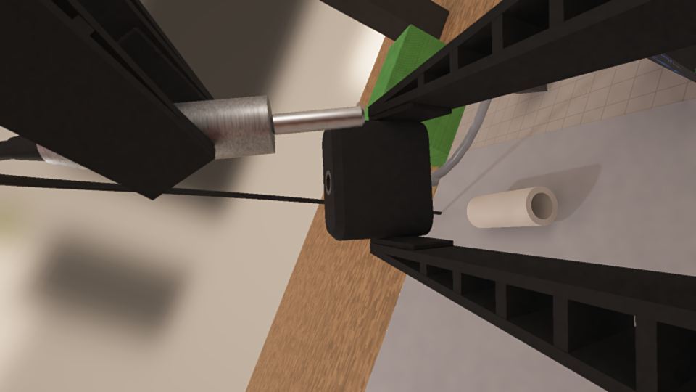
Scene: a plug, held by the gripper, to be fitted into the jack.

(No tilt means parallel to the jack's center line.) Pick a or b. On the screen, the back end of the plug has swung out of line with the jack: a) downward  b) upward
a
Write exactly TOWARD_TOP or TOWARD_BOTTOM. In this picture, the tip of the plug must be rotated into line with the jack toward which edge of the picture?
TOWARD_BOTTOM
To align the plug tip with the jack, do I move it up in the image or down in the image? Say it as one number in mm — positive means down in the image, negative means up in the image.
15
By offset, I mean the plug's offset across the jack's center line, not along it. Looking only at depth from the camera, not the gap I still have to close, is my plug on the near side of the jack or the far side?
It's on the near side.
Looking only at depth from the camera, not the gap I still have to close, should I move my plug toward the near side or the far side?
Toward the far side.
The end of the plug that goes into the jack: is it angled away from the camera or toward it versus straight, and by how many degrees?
Toward the camera, 10°
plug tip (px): (363, 116)
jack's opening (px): (328, 182)
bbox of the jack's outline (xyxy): [326, 174, 330, 191]
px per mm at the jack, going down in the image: 3.5
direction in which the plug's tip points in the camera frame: [0.99, -0.11, 0.09]
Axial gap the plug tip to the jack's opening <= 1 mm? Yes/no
yes
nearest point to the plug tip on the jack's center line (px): (326, 182)
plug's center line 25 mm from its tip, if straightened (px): (230, 111)
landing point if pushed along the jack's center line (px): (365, 116)
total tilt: 12°
